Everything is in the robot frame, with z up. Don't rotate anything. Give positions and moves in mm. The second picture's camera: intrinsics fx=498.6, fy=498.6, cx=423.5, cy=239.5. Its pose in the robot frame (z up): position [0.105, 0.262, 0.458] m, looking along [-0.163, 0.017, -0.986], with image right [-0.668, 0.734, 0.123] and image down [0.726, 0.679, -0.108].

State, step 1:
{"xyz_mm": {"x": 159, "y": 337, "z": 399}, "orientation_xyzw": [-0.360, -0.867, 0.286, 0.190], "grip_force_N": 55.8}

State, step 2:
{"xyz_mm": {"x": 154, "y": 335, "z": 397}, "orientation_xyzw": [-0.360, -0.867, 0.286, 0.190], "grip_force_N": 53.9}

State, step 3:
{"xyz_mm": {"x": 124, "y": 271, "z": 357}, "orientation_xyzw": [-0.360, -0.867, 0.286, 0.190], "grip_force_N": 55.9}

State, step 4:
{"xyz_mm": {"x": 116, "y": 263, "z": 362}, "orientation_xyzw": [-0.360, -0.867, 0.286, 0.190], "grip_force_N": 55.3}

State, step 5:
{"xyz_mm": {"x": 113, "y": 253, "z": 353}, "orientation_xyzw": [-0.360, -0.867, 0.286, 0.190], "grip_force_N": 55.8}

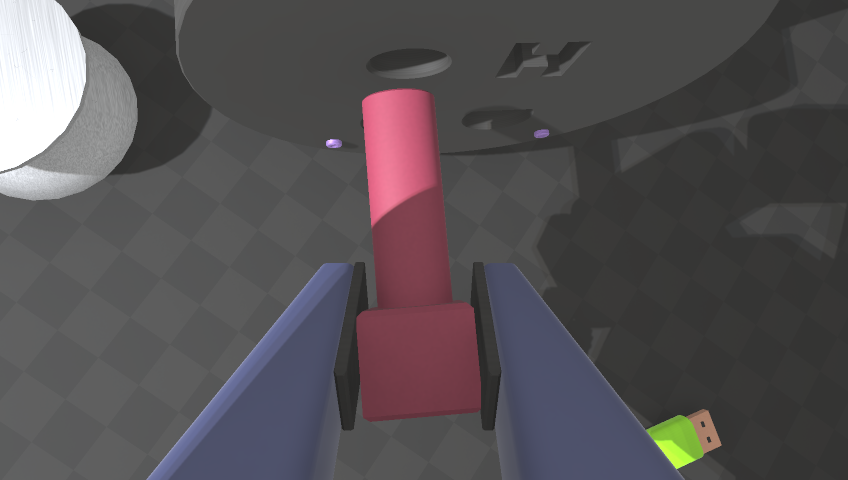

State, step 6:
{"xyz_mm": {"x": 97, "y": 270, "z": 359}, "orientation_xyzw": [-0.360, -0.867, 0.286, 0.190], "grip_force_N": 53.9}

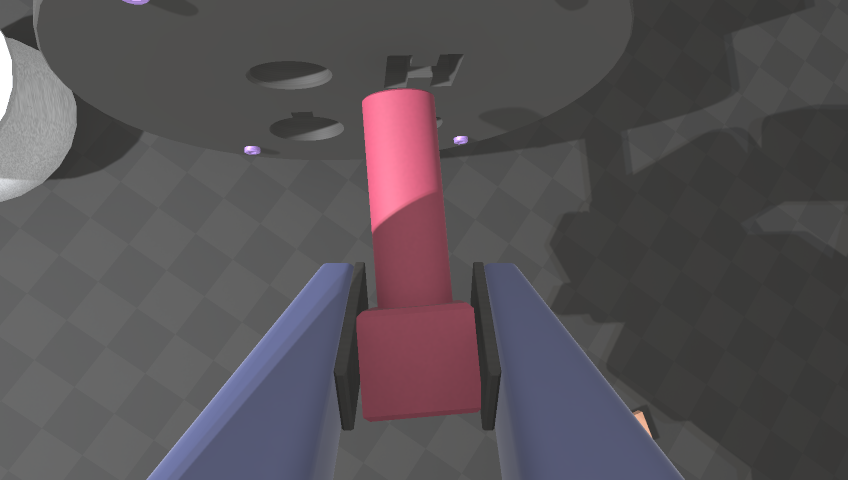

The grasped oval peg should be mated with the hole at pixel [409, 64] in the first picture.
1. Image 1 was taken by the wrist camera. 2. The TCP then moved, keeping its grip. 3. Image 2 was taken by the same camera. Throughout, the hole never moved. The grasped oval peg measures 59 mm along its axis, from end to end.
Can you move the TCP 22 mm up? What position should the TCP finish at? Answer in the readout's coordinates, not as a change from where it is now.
{"x": 97, "y": 270, "z": 381}
